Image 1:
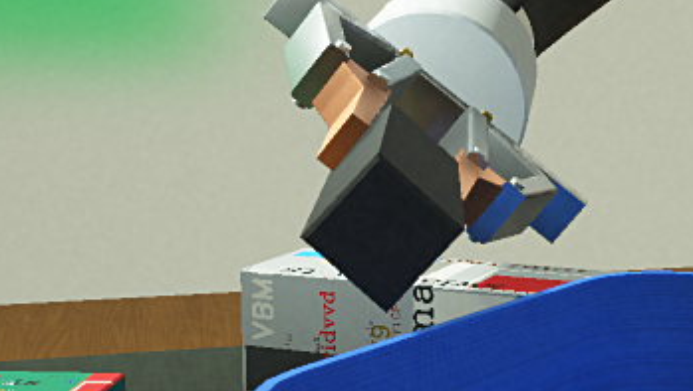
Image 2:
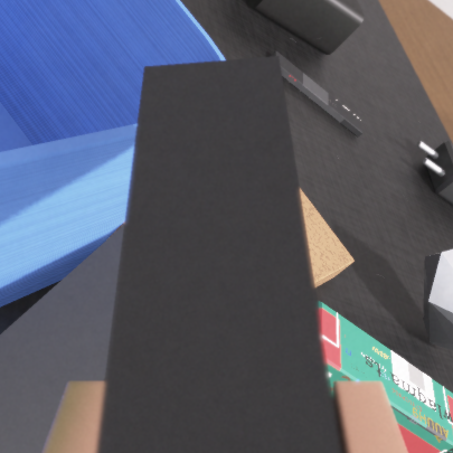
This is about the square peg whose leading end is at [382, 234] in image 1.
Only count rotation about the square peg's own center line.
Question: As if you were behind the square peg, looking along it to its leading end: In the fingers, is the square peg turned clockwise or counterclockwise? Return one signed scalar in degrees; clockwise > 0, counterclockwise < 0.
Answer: -4
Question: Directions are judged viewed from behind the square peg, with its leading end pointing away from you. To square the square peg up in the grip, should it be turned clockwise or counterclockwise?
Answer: Clockwise
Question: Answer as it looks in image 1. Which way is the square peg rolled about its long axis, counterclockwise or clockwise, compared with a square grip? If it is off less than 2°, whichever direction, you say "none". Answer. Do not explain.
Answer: Clockwise
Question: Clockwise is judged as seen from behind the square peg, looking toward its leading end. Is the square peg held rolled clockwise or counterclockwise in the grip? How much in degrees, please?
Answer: Counterclockwise, 4°
